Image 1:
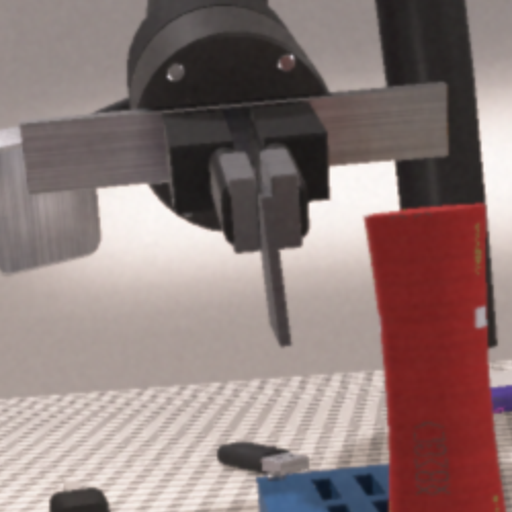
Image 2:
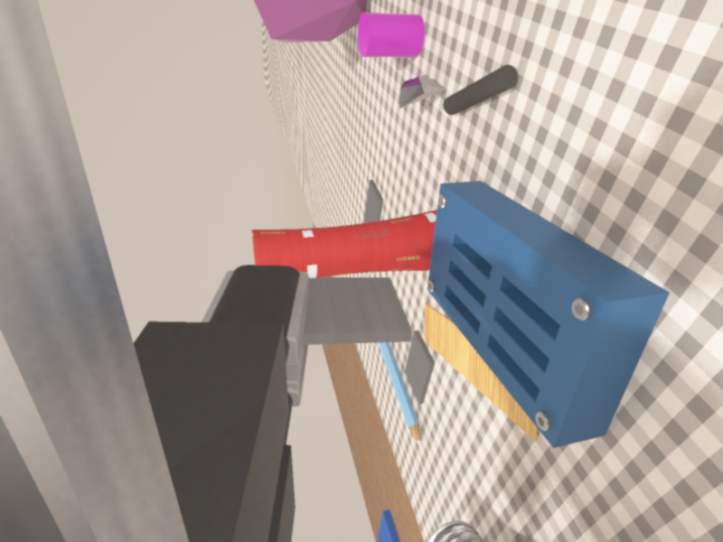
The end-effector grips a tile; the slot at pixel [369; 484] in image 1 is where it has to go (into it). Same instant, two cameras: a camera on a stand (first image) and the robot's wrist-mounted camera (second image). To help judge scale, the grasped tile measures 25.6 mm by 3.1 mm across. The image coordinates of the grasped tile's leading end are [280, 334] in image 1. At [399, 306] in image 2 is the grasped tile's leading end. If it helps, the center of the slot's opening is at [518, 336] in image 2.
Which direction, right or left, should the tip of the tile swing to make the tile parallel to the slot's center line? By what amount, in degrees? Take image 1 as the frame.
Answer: left, 1.8°

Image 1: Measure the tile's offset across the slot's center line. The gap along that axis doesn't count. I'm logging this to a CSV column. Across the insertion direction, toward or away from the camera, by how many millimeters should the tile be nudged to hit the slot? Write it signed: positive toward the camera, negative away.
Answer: 1.2

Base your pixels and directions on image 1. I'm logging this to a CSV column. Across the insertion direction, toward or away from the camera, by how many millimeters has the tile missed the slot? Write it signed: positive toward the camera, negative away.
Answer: -1.2

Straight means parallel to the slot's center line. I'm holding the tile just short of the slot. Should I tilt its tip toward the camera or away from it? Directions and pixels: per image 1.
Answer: Toward the camera.
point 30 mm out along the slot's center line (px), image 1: [360, 374]
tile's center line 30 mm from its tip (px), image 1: [266, 224]
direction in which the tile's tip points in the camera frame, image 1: [0.13, 0.95, 0.29]
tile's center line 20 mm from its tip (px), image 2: [322, 307]
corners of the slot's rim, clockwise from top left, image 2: [495, 305], [548, 359], [544, 373], [492, 318]
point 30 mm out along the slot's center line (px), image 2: [429, 351]
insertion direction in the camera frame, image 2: [0.96, -0.11, 0.24]
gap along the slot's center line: 42.4 mm
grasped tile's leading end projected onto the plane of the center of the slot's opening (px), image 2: [539, 287]
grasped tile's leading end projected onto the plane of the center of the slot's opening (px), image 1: [294, 489]
